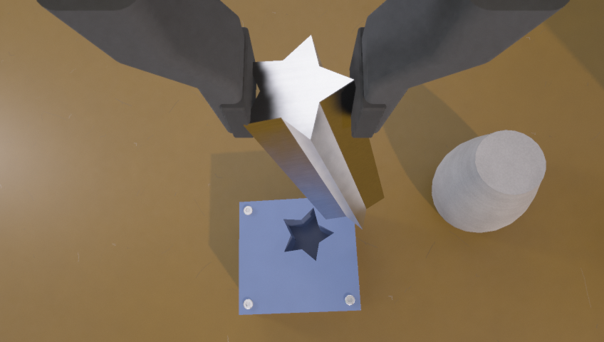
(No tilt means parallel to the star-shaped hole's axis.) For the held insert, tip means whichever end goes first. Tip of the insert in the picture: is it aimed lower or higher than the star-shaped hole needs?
lower

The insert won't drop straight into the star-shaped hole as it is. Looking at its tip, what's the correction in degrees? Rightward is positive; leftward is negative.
-8°

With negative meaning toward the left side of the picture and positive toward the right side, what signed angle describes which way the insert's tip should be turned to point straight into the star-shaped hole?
-8°

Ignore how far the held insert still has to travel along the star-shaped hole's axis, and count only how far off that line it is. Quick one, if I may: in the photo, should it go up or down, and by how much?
Down, 11.0 mm

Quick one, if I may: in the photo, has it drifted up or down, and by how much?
Up, 11.0 mm

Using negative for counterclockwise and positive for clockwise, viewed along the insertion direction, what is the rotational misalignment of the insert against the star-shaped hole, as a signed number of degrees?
+2°

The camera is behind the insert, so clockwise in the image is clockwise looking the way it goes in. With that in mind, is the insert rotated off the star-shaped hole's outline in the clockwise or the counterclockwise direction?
It's rotated off in the clockwise direction.

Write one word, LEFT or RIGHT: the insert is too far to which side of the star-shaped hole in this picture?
RIGHT

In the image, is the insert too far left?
No

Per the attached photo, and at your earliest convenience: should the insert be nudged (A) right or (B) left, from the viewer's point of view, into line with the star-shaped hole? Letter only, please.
B
